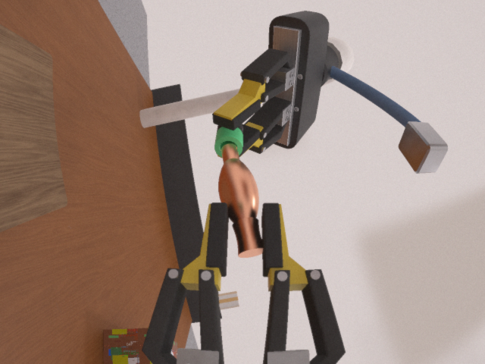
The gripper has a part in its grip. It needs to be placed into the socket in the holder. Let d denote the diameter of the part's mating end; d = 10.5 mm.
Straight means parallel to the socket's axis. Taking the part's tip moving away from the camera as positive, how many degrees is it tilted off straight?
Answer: -11°
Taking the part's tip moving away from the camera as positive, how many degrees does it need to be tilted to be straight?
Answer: 11°
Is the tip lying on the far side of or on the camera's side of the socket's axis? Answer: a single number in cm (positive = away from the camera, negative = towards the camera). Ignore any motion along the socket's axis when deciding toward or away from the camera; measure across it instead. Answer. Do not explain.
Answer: -0.10
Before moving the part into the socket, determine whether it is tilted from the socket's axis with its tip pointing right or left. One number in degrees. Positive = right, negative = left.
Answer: -13
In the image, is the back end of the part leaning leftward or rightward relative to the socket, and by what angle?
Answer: Rightward, 13°
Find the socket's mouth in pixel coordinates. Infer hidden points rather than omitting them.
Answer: (228,148)
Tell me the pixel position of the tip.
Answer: (228,148)
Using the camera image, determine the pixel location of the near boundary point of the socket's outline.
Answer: (229,141)
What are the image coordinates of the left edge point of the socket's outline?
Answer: (220,147)
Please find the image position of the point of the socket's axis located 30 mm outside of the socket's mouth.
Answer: (225,180)
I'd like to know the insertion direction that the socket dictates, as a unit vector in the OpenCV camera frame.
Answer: [0.01, -0.72, 0.70]
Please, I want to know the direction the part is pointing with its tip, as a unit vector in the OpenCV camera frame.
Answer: [-0.20, -0.83, 0.52]
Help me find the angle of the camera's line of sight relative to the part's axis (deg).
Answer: 51
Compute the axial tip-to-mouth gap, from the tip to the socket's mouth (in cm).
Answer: 0.18
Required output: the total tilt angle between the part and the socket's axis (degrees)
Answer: 17
